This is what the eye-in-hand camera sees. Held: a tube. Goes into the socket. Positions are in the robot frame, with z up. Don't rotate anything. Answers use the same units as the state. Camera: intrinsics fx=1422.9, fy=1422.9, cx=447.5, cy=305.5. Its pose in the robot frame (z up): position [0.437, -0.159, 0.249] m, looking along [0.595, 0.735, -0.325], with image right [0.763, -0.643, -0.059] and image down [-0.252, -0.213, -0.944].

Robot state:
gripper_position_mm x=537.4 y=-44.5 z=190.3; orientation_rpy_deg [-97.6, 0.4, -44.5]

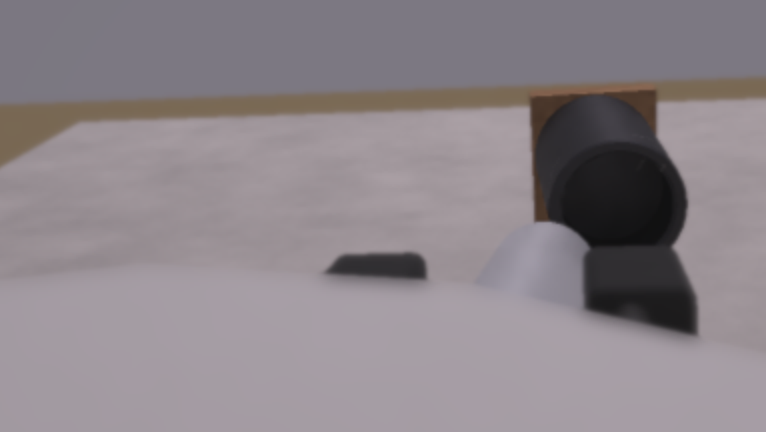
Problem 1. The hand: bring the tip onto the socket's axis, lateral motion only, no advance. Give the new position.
x=548.6 y=-54.0 z=195.5
